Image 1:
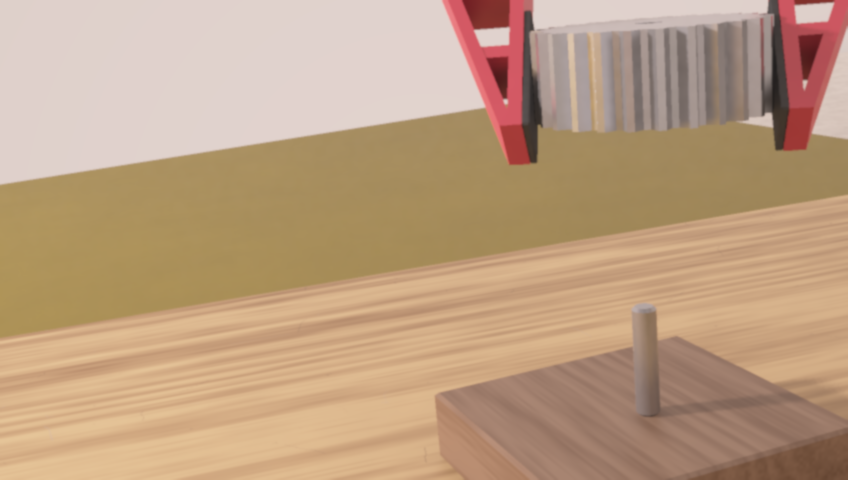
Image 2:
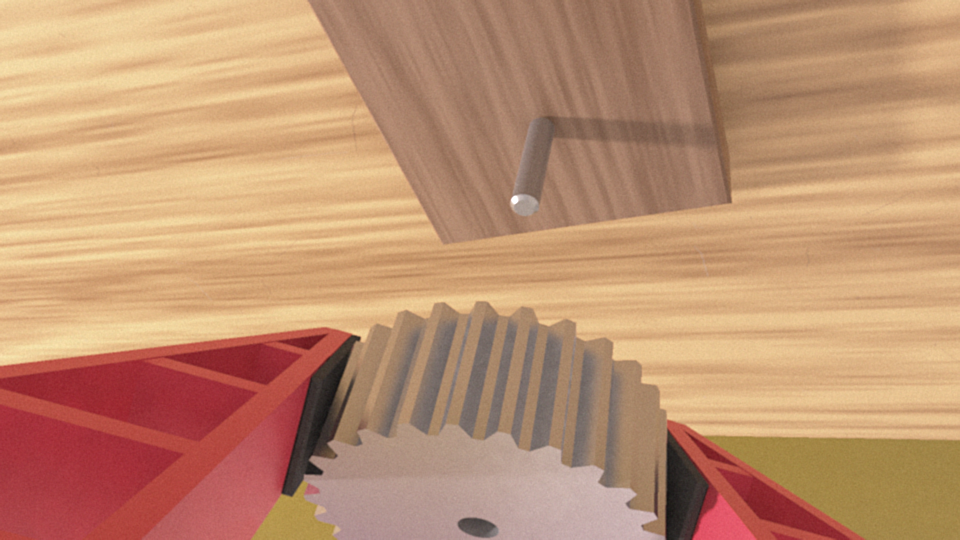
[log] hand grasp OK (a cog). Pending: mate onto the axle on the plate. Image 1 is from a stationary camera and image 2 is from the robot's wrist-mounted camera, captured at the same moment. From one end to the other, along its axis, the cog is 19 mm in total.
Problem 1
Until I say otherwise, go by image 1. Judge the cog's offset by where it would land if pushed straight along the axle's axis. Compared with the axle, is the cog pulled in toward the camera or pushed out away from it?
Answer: Pulled in
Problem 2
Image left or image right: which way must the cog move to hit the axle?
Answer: Image left
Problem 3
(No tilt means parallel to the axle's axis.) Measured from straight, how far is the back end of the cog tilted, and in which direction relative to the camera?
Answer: 2.0°, away from the camera
